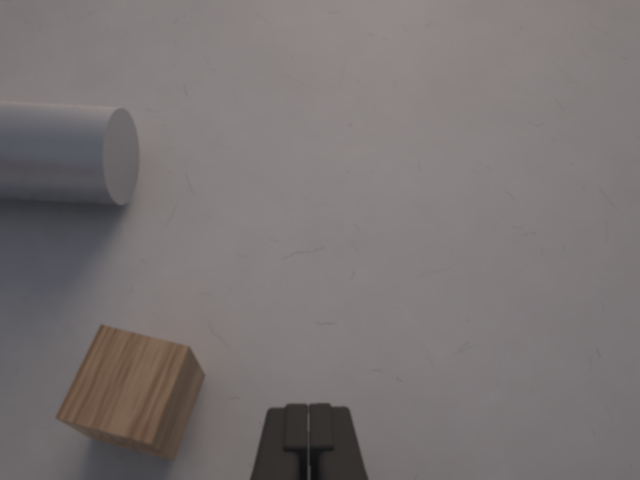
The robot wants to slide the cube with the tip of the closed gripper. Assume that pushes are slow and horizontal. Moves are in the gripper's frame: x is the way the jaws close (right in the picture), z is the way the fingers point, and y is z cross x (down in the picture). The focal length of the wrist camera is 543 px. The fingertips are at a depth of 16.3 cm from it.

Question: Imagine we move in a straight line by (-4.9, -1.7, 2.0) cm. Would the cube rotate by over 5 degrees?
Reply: Yes.
